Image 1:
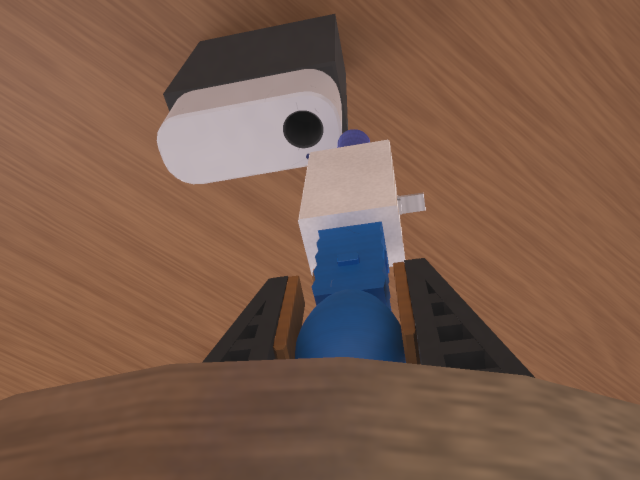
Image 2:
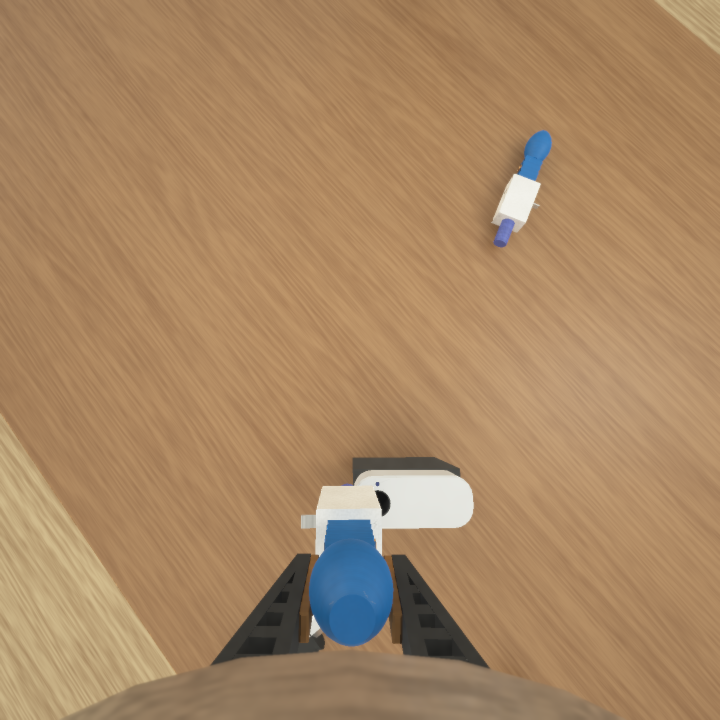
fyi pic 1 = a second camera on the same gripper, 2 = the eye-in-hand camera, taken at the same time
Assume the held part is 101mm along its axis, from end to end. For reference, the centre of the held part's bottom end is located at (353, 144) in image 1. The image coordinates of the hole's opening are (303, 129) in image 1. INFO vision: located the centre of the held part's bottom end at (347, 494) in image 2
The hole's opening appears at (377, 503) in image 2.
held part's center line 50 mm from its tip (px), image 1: (352, 235)
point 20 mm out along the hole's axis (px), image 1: (299, 160)
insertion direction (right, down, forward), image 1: [0.02, -0.57, 0.82]
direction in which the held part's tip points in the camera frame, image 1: [0.05, -0.54, 0.84]
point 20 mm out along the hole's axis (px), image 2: (381, 514)
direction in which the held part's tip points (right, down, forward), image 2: [-0.03, 0.13, 0.99]
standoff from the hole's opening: 4.9 mm
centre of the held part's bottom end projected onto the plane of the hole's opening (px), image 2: (347, 492)
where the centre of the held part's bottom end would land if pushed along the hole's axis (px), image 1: (353, 137)

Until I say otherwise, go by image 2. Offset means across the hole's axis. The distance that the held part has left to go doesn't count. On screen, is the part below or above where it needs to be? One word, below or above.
above

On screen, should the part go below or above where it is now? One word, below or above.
below

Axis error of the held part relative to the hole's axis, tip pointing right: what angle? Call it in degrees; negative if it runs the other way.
-1

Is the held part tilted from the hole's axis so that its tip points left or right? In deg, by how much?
left, 1 deg

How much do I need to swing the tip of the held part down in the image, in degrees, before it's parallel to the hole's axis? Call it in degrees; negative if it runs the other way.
2

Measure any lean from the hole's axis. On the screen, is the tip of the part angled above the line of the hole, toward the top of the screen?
Yes
